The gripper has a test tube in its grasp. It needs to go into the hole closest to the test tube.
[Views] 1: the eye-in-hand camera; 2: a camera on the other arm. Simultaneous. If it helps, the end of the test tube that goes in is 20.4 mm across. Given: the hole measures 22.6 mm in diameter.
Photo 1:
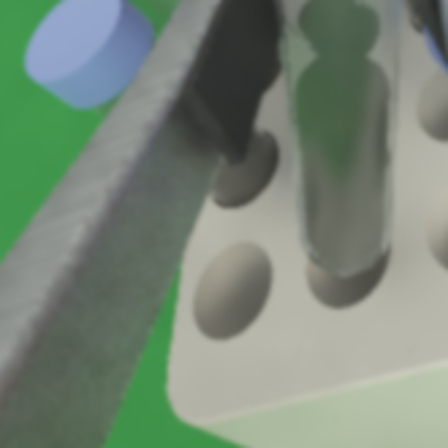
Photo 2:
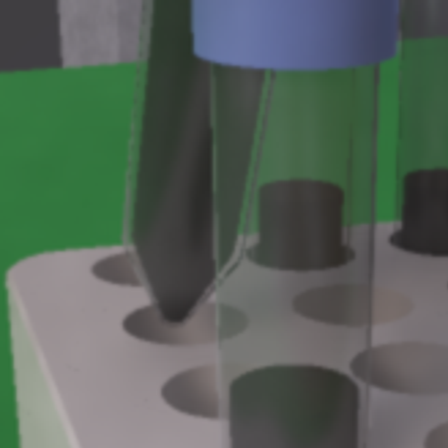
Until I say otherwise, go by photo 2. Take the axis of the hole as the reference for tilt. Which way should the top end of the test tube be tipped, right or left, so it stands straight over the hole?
It should be tipped left.
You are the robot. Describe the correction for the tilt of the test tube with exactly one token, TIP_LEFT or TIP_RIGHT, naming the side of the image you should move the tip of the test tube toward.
TIP_RIGHT
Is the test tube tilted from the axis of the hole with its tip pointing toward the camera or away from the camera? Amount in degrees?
26 degrees away
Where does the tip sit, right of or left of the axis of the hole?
Left
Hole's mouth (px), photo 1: (347, 257)
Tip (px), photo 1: (346, 264)
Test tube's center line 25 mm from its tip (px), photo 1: (345, 212)
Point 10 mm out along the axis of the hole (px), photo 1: (327, 241)
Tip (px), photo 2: (173, 317)
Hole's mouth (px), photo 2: (186, 321)
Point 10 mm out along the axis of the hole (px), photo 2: (184, 268)
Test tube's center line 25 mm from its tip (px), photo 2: (187, 212)
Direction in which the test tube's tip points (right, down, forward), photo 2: [-0.17, 0.65, 0.74]
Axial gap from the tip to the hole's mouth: 1.3 mm
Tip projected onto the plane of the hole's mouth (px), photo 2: (173, 323)
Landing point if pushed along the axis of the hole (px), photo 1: (349, 266)
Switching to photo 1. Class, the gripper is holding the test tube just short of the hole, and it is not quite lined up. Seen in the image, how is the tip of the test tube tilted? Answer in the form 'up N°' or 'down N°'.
down 19°
